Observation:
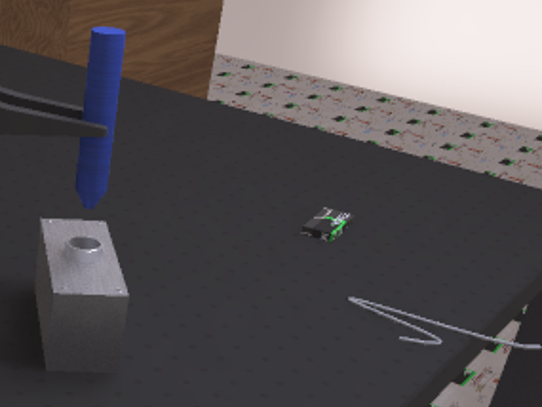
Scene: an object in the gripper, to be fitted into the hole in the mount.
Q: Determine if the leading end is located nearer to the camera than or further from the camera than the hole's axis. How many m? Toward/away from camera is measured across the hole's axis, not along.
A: Hard to tell from this view: somewhere between 0.0100 m nearer and 0.0030 m further. A closer look or another angle would help.

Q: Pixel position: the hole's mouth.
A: [84, 243]

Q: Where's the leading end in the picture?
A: [88, 207]

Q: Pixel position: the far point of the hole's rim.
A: [85, 236]

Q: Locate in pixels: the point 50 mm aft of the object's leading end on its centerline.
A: [97, 128]

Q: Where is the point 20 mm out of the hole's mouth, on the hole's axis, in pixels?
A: [87, 213]

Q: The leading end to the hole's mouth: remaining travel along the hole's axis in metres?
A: 0.0244 m

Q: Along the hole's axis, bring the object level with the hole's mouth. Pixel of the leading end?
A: [84, 243]

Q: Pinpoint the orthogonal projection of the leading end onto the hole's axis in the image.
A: [88, 207]

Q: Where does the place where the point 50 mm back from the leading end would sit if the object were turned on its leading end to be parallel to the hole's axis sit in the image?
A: [97, 129]
